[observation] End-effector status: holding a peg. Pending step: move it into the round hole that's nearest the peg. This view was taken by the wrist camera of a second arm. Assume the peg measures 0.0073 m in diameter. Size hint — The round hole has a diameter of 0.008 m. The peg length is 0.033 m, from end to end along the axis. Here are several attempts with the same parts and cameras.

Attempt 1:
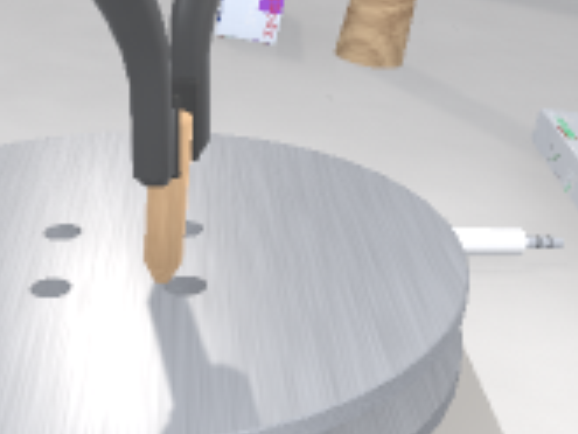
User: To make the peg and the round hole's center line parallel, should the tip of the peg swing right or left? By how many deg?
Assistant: Right, 5°
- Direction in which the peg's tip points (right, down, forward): [0.01, 0.87, 0.49]

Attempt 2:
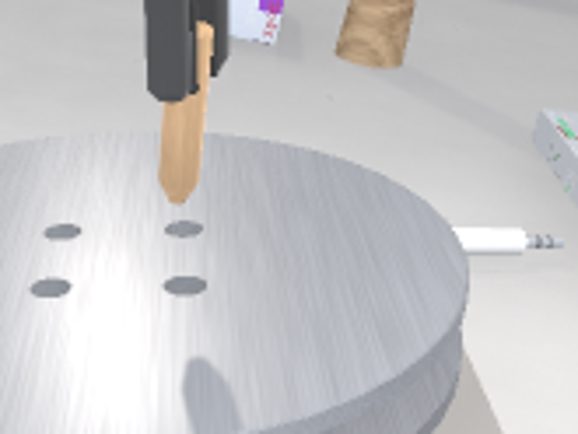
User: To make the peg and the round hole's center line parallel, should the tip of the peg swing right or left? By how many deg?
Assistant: Right, 5°
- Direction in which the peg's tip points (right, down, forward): [0.02, 0.82, 0.57]

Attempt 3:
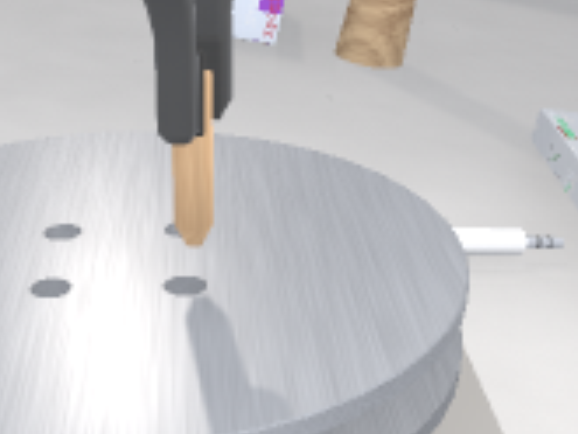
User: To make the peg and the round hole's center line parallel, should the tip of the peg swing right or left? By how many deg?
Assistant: 0°
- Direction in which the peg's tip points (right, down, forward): [0.09, 0.90, 0.43]

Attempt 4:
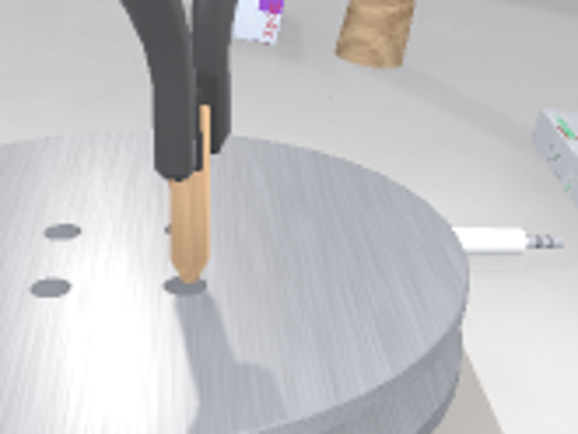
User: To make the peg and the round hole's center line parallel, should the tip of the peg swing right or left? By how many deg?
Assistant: Right, 1°
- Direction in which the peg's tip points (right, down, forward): [0.07, 0.92, 0.39]

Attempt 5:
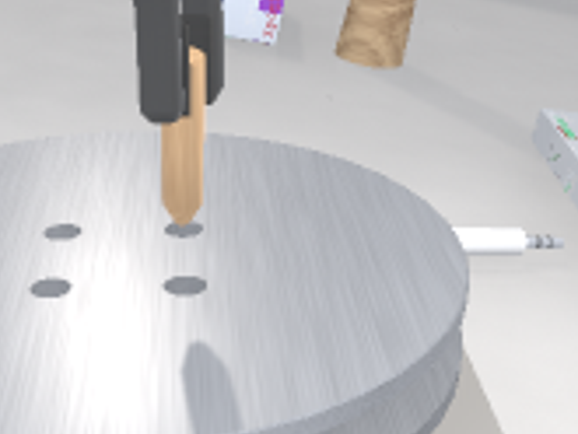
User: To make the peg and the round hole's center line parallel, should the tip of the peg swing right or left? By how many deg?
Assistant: Right, 1°
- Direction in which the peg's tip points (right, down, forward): [0.10, 0.79, 0.60]

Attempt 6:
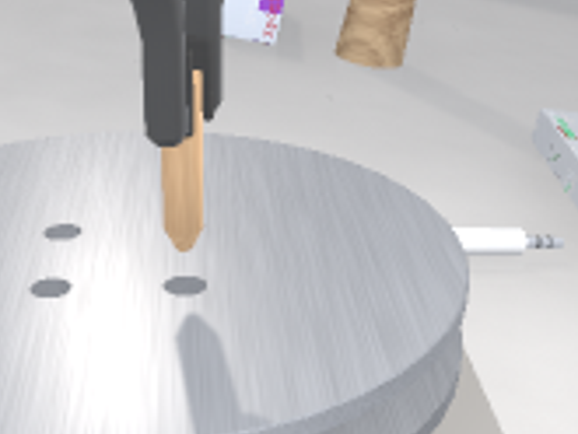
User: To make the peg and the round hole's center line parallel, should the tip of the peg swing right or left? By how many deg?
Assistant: 0°
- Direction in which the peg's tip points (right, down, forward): [0.09, 0.90, 0.43]

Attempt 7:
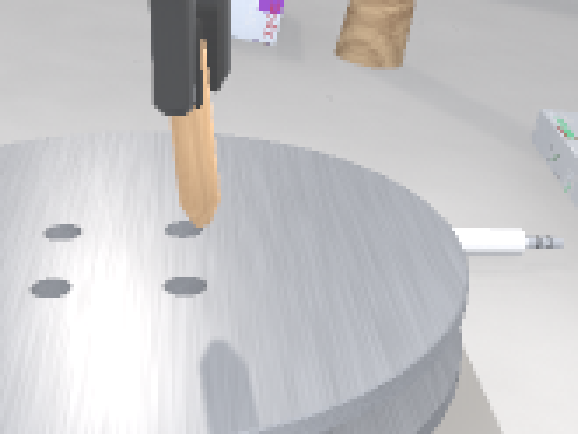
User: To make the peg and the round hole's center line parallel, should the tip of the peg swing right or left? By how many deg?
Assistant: Left, 5°
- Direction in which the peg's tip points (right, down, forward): [0.16, 0.92, 0.36]

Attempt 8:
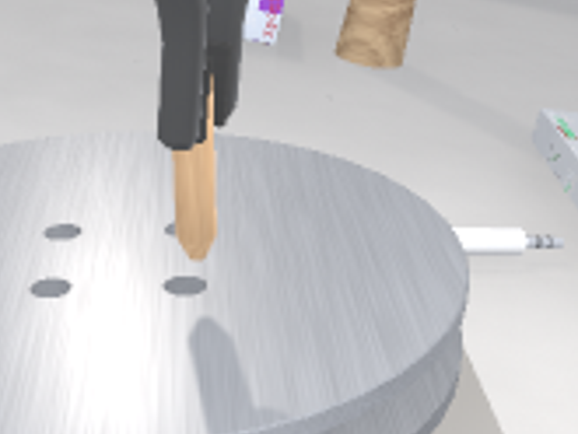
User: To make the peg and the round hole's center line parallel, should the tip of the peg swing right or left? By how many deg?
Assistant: Left, 1°
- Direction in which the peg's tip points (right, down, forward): [0.09, 0.93, 0.34]
